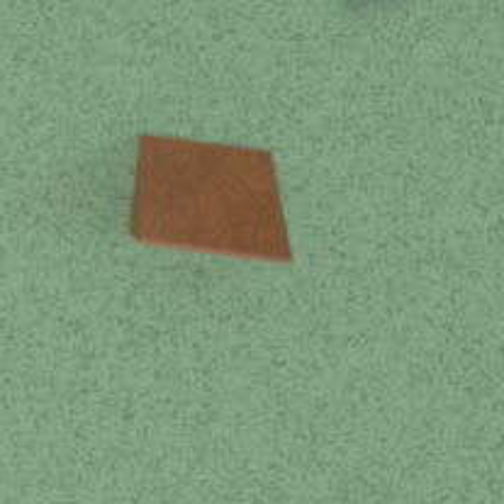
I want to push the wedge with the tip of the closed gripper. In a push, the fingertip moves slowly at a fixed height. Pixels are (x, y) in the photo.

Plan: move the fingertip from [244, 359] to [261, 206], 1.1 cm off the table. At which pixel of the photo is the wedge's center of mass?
[204, 208]

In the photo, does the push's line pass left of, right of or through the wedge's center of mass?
Right of it

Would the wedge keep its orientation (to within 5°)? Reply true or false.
false
